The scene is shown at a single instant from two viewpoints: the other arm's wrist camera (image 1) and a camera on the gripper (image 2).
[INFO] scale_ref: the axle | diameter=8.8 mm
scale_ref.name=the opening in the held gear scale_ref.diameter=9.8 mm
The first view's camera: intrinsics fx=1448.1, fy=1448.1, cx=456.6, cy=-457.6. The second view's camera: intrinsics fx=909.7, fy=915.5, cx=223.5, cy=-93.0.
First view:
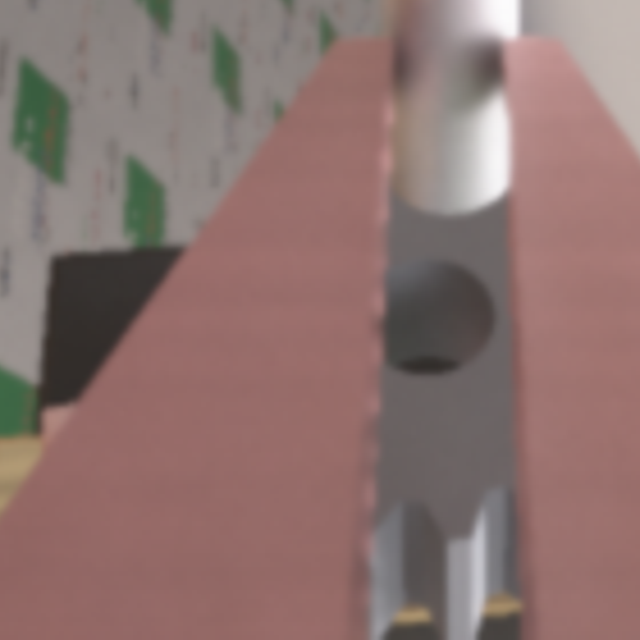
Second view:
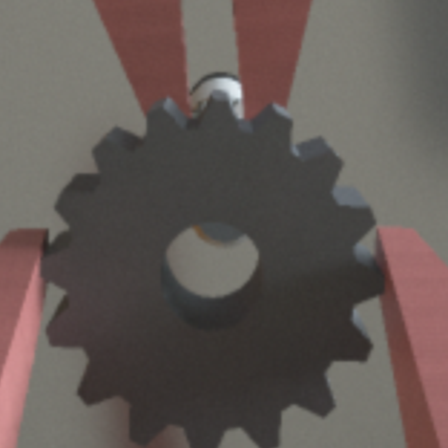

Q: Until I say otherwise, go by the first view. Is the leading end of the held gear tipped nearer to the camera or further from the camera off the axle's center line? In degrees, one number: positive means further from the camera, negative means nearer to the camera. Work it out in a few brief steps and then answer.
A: Leading end at (427, 314)
10 mm back along its center line: (428, 413)
If it were straight, that would be at (428, 407)
The difference has a component of 5.9 px nearer to the camera
At about 12.77 px/mm, that's 5.9 / 12.77 = 0.5 mm
Its rear end leans asin(0.5 / 10) = 3° that way, so its leading end points further from the camera
Answer: 3
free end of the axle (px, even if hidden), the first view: (448, 170)
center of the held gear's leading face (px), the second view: (212, 248)
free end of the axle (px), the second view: (224, 212)
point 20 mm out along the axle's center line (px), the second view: (227, 266)
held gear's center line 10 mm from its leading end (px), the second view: (212, 275)
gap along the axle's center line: 14.0 mm
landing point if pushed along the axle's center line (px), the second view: (213, 212)
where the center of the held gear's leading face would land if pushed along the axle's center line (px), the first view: (427, 171)
